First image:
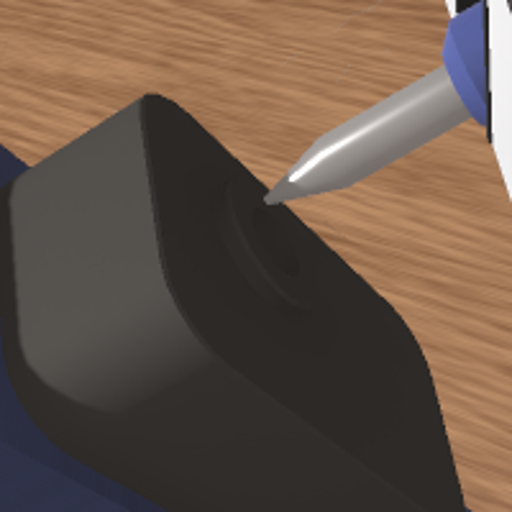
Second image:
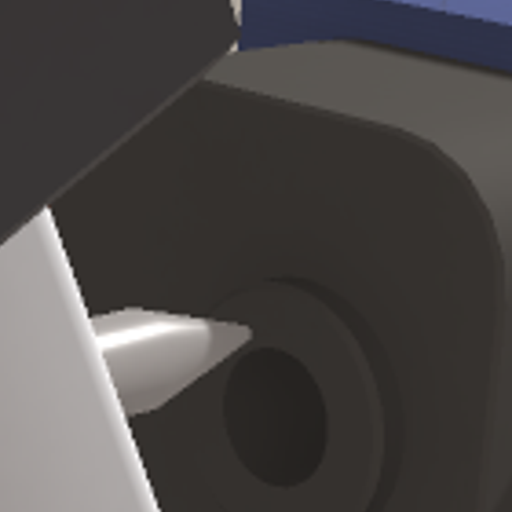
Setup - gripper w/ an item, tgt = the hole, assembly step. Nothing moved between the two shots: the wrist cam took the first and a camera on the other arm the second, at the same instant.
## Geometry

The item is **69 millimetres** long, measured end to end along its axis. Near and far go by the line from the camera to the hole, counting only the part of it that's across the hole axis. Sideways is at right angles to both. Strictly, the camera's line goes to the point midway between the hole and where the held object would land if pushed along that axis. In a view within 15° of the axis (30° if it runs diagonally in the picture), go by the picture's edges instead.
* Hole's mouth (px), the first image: x=276, y=242
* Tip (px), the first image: x=266, y=201
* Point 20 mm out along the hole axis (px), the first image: x=444, y=143
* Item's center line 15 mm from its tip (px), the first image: x=397, y=125
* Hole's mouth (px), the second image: x=274, y=417
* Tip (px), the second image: x=245, y=333
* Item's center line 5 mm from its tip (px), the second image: x=178, y=349
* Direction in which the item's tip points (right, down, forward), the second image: [0.76, -0.17, 0.63]
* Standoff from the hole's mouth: 2.6 mm
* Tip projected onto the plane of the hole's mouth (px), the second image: x=280, y=325
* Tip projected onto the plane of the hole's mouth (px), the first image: x=244, y=214
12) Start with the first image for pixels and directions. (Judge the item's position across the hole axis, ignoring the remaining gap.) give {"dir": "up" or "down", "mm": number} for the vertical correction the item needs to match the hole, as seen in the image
{"dir": "down", "mm": 3.7}
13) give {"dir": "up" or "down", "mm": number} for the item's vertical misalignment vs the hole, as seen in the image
{"dir": "up", "mm": 3.7}
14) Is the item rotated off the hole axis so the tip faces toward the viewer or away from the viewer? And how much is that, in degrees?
1 deg toward
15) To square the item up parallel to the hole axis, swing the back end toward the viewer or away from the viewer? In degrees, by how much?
1 deg toward
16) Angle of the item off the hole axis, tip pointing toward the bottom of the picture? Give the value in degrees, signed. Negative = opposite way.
-1
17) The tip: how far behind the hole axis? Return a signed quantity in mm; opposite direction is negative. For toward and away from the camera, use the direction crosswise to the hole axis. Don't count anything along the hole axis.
-3.4
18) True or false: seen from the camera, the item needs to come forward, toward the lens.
False
